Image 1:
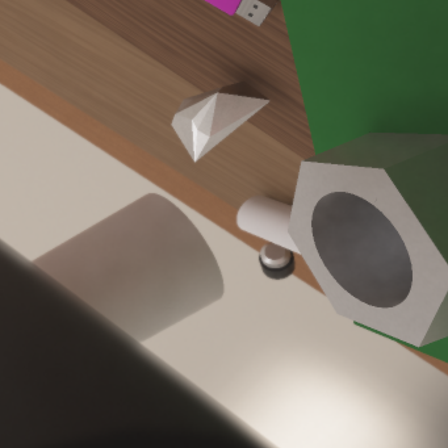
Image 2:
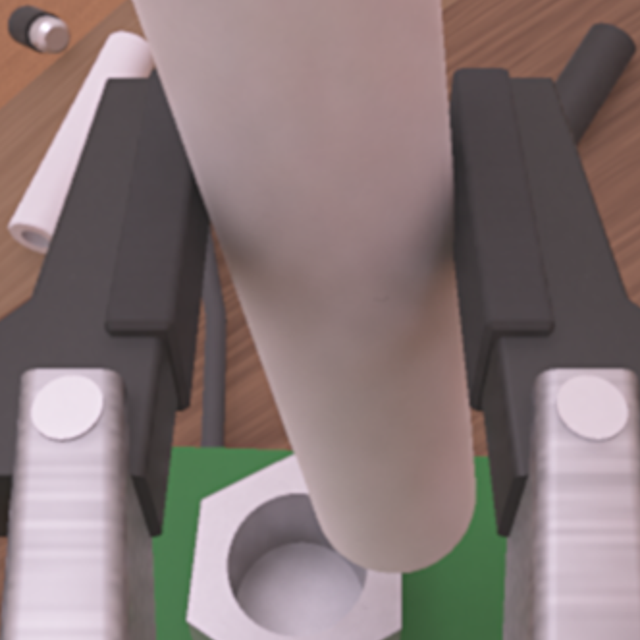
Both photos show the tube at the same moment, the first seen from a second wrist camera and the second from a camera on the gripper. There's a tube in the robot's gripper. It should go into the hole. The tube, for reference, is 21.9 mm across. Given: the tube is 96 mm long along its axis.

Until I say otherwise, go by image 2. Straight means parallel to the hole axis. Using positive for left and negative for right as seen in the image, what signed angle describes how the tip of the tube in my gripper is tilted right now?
-7.8°

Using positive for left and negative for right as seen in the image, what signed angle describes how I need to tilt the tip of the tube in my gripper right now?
7.8°

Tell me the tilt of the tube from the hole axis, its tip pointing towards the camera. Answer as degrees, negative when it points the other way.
-1.1

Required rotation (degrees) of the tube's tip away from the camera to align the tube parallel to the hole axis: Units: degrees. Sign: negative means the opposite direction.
-1.1

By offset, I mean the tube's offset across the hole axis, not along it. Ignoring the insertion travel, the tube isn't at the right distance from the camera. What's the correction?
Move it farther from the camera.

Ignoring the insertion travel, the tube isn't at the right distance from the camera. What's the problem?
It's too close to the camera.

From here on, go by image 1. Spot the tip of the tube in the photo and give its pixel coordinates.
[180, 247]

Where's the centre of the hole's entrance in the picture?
[357, 250]

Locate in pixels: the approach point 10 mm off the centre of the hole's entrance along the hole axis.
[302, 272]

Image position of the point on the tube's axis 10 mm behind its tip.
[128, 276]

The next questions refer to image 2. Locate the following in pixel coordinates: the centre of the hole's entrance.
[297, 561]

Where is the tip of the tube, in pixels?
[394, 490]

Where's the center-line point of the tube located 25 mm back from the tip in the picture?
[375, 400]

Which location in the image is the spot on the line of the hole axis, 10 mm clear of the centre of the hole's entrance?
[295, 535]

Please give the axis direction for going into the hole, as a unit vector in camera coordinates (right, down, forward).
[0.00, 0.69, 0.72]

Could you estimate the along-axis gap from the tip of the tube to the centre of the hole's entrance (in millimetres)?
29

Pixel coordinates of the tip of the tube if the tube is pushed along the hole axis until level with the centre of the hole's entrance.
[385, 573]

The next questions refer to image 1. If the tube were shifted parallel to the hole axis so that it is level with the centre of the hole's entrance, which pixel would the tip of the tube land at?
[348, 178]

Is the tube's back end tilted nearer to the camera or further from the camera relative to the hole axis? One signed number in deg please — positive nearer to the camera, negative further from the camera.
-2.3

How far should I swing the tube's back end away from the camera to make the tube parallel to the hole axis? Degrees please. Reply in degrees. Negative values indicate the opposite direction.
-2.3
